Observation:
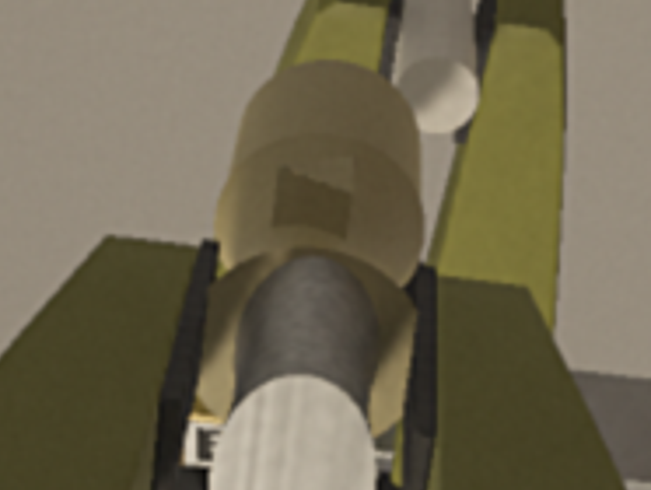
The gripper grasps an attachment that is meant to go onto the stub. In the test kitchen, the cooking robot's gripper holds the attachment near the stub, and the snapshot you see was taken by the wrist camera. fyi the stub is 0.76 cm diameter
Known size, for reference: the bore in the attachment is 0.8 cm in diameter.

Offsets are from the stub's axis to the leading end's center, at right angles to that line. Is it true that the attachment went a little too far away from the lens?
Yes
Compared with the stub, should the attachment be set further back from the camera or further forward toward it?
Further forward
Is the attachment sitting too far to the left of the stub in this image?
Yes
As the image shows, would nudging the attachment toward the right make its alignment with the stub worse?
No
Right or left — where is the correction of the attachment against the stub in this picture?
Right
